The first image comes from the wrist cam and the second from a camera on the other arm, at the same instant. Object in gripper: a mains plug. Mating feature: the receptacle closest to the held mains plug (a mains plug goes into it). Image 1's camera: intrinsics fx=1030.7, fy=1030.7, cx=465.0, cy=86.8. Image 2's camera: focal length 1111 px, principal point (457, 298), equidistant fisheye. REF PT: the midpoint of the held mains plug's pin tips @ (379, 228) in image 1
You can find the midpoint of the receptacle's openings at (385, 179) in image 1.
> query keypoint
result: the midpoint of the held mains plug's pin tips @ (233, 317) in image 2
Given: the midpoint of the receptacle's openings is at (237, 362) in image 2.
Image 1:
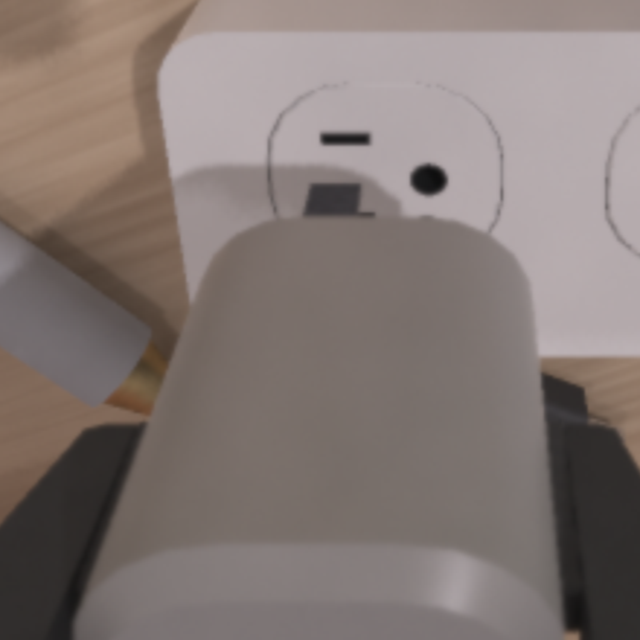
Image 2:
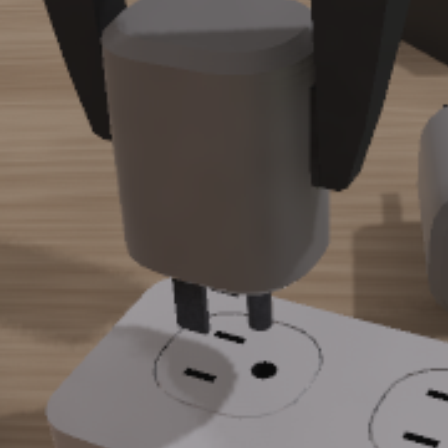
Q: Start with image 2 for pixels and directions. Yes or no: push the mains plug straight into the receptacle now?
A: Yes. It's lined up and straight, so slide it straight in.
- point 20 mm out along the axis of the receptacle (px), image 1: (374, 269)
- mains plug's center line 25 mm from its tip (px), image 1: (362, 365)
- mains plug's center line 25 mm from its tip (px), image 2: (224, 207)
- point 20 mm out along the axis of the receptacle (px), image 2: (230, 280)
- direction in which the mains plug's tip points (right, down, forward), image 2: [-0.06, 0.80, 0.60]
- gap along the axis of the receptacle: 11 mm
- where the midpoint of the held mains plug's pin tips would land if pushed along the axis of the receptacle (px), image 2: (237, 363)
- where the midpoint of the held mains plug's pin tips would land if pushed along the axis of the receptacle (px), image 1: (386, 180)
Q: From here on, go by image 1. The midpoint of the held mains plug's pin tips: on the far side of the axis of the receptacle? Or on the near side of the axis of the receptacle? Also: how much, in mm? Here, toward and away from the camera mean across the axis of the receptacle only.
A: 0 mm
